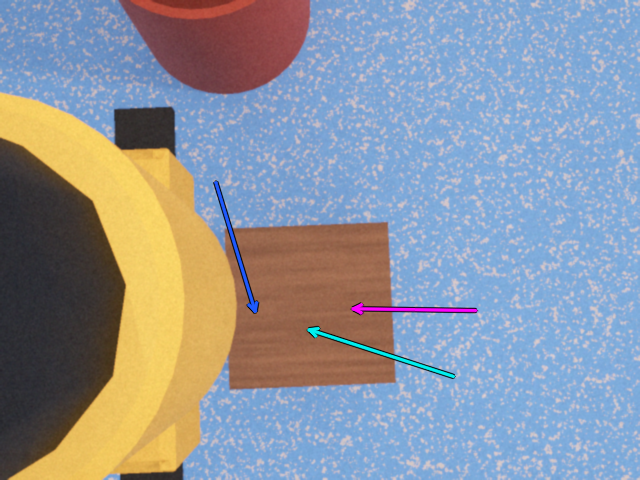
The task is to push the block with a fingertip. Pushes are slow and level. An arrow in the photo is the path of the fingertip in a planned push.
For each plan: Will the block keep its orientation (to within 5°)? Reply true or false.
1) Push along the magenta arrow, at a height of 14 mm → true
